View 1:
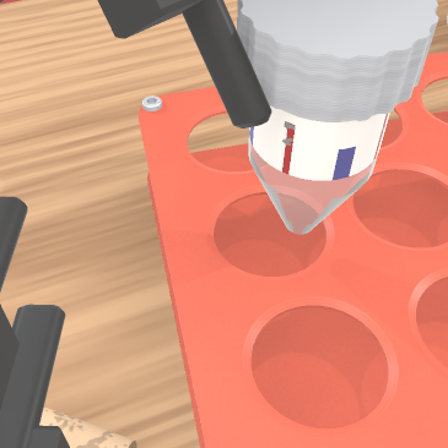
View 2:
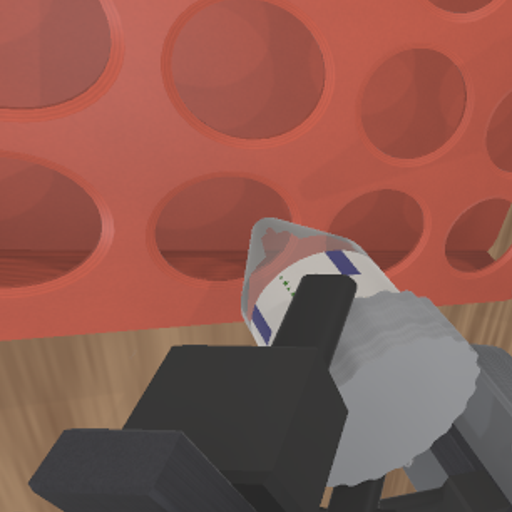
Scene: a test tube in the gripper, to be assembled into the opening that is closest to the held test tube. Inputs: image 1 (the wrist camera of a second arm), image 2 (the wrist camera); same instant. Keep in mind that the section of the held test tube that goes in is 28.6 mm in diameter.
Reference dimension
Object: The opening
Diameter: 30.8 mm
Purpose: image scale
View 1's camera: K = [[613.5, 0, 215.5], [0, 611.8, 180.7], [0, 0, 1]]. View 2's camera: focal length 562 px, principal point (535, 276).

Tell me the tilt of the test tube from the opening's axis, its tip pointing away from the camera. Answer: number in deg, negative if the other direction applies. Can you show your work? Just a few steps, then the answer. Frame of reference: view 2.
Tip at (267, 229)
50 mm back along its center line: (361, 361)
If it were straight, that would be at (343, 368)
The difference has a component of 2.4 px further from the camera
At about 3.27 px/mm, that's 2.4 / 3.27 = 0.7 mm
Its tail end leans asin(0.7 / 50) = 1° that way, so its tip points nearer to the camera
Answer: -1
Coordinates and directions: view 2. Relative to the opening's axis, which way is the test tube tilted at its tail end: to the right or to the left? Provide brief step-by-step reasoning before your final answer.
Tip at (267, 229)
50 mm back along its center line: (361, 361)
If it were straight, that would be at (343, 368)
The difference has a component of 19.2 px to the right
At about 5.48 px/mm, that's 19.2 / 5.48 = 3.5 mm
Its tail end leans asin(3.5 / 50) = 4° that way, so its tip points to the left
Answer: right
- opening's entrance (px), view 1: (269, 228)
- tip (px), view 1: (299, 223)
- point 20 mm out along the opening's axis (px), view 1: (272, 175)
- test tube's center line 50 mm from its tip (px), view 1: (325, 65)
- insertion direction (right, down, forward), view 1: [0.03, 0.72, 0.69]
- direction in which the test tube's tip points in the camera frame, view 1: [-0.01, 0.68, 0.74]
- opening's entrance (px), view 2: (229, 233)
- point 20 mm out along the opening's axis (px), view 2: (251, 281)
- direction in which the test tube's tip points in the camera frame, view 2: [-0.63, -0.56, 0.54]
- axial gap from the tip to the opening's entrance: 7.1 mm
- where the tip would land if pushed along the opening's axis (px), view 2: (259, 214)
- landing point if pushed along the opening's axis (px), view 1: (297, 241)
